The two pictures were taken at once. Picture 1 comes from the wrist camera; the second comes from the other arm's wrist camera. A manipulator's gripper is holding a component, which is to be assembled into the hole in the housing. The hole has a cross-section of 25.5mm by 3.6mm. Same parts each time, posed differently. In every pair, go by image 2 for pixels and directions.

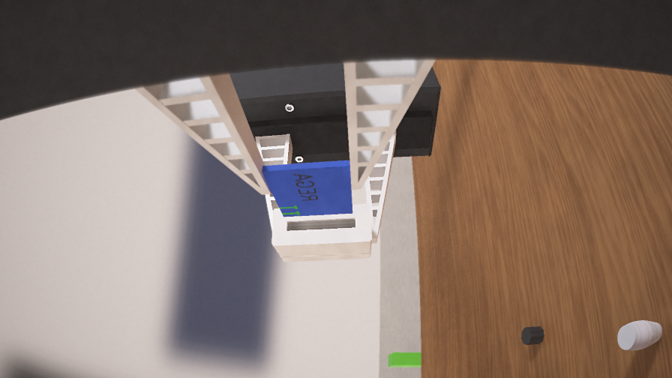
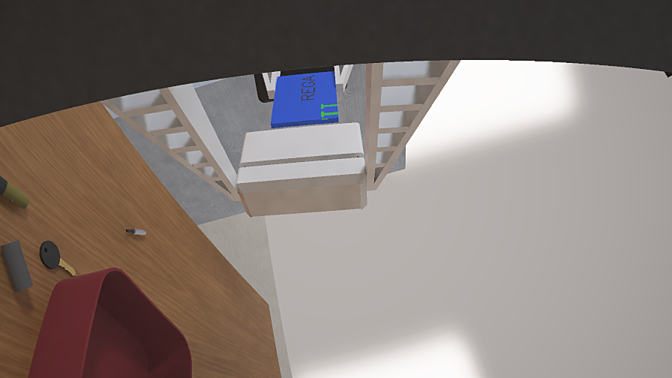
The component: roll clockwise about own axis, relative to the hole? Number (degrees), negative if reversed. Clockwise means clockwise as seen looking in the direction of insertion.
0
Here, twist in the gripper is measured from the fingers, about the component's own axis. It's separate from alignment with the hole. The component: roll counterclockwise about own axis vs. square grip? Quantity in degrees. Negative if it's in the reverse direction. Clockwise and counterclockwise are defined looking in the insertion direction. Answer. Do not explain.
0
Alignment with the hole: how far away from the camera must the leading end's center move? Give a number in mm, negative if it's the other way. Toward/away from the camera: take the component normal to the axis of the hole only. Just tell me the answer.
0
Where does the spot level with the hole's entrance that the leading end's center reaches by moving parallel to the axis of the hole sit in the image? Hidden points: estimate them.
(304, 144)

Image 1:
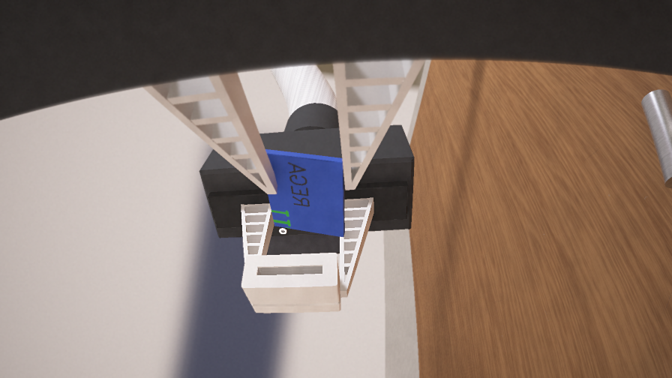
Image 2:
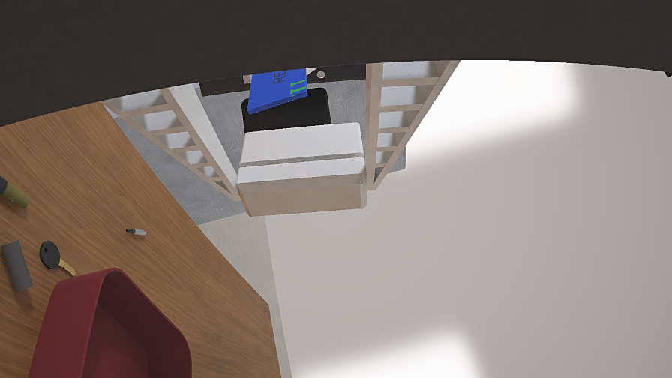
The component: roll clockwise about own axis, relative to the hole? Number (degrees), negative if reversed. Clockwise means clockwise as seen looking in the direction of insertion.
13
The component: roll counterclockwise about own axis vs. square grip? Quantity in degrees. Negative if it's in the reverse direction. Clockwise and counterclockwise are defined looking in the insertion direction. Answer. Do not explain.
-13
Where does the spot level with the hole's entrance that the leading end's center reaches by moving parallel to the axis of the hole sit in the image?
(271, 145)
